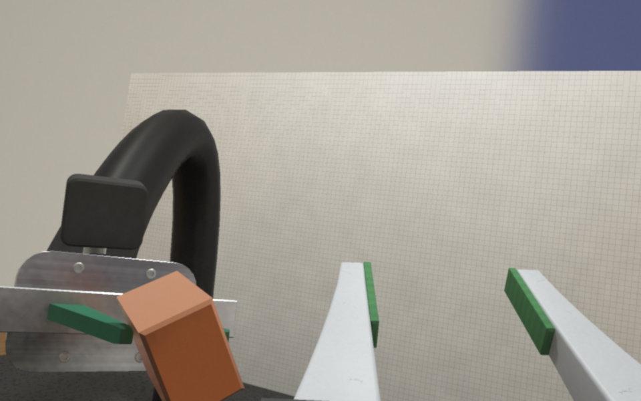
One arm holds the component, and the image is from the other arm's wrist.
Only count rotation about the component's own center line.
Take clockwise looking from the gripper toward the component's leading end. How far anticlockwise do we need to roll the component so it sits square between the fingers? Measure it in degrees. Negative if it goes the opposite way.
29
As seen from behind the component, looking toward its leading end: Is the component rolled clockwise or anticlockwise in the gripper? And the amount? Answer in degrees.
29° clockwise
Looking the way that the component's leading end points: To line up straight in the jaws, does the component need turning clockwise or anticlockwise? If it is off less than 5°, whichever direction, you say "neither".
Anticlockwise
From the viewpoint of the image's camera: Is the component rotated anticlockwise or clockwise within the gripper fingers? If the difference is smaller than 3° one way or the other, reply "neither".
Anticlockwise
